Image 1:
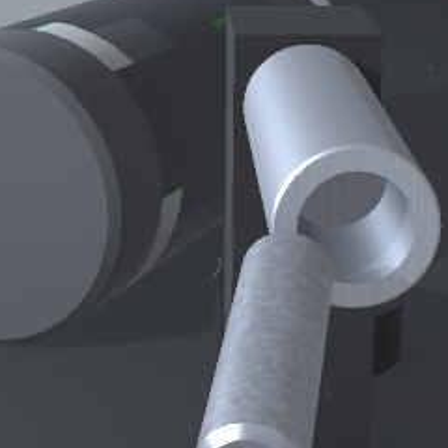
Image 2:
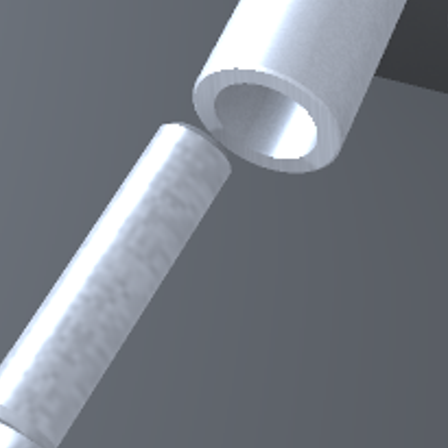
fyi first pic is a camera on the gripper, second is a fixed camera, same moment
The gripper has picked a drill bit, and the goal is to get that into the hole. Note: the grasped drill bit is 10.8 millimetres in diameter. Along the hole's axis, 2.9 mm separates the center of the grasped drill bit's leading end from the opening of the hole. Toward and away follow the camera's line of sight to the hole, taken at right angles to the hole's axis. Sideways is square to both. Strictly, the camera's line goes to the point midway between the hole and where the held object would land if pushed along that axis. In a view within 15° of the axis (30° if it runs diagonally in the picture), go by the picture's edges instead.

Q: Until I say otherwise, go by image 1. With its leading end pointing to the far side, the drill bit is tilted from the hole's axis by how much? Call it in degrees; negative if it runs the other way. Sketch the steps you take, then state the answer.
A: Leading end at (288, 268)
30 mm back along its center line: (261, 413)
If it were straight, that would be at (313, 370)
The difference has a component of 29.2 px to the far side
At about 9.49 px/mm, that's 29.2 / 9.49 = 3.1 mm
Its tail end leans asin(3.1 / 30) = 6° that way, so its leading end points to the near side
=> -6

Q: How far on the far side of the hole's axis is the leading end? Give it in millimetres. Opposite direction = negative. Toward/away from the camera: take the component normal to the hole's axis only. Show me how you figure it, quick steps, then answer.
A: Image 1: leading end at (288, 268), hole at (356, 228)
Image 2: leading end at (199, 143), hole at (265, 121)
Let g be the gap along the axis, d the offset away from image 1's camera, and s the offset to the right in image 1
s ≈ -9.1 mm
In image 1 it looks 1.5 mm out along the axis: 0.33 g + 0.94 d + 0.07 s = 1.5
In image 2 it looks 6.1 mm out along the axis: 0.83 g + 0.44 d - 0.34 s = 6.1
Solving: g = 3.0 mm, d = 1.2 mm
=> +1.2

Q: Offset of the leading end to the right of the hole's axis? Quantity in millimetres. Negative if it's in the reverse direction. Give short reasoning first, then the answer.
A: Leading end at (288, 268), hole at (356, 228)
Gap along the axis ≈ 2.9 mm
Pushed straight in, it lands at (286, 260)
Its miss has a component of 76.1 px left
Scale that way ≈ 8.4 px/mm
Offset = 76.1 / 8.4 = 9.1 mm
=> -9.1

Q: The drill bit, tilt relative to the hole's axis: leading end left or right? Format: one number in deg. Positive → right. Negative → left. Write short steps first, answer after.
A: Leading end at (288, 268)
30 mm back along its center line: (261, 413)
If it were straight, that would be at (313, 370)
The difference has a component of 63.0 px left
At about 10.12 px/mm, that's 63.0 / 10.12 = 6.2 mm
Its tail end leans asin(6.2 / 30) = 12° that way, so its leading end points right
=> +12
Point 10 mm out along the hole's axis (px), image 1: (367, 255)
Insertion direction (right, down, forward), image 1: [0.00, -0.20, 0.98]
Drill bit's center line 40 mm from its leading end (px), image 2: (14, 427)
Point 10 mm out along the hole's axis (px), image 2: (234, 183)
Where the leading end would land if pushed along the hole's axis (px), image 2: (208, 126)

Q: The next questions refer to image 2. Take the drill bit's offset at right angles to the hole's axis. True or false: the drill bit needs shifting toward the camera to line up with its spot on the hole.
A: True

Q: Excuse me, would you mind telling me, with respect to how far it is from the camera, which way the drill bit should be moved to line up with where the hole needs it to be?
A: Nearer the camera

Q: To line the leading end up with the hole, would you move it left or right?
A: Right

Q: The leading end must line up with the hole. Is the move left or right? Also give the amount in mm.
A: Right, 6.3 mm

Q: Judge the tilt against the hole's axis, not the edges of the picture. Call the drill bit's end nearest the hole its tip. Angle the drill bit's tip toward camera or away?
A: away

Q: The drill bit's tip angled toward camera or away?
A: toward

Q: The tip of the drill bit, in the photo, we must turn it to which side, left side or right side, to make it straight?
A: left

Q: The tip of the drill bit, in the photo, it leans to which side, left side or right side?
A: right
